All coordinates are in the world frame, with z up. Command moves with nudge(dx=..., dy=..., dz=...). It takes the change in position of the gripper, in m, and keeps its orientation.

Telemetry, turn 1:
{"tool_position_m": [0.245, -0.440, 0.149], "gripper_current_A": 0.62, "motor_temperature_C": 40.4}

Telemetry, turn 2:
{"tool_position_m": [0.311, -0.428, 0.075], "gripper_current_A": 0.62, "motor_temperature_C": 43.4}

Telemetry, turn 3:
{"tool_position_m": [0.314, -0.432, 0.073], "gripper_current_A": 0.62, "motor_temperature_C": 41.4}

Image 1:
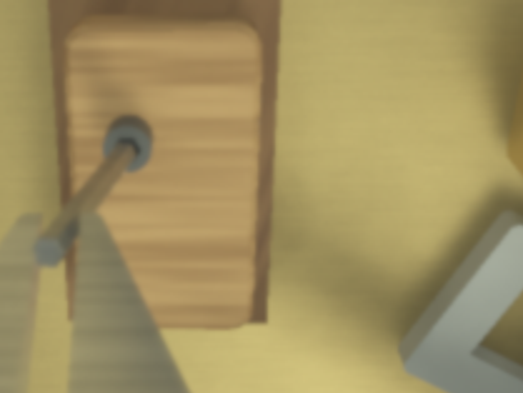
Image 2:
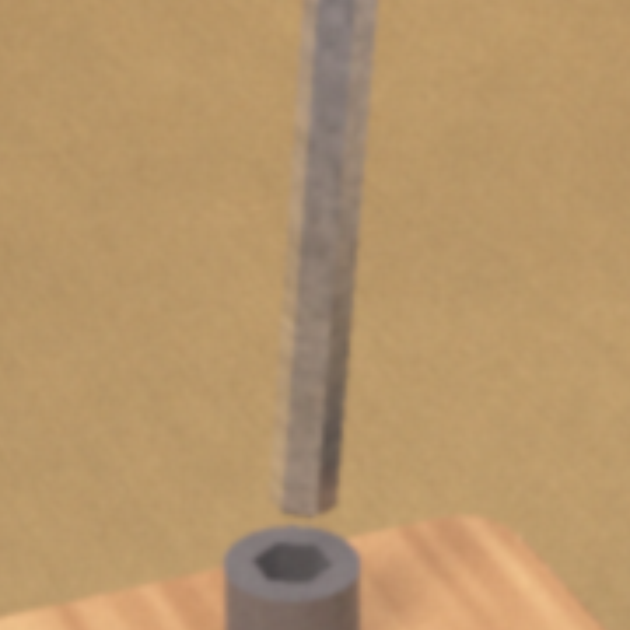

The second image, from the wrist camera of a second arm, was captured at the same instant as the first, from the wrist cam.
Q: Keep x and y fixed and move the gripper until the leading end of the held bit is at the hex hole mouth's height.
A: nudge(dx=0.000, dy=0.000, dz=-0.003)
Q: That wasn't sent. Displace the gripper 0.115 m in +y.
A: nudge(dx=0.000, dy=0.115, dz=0.000)
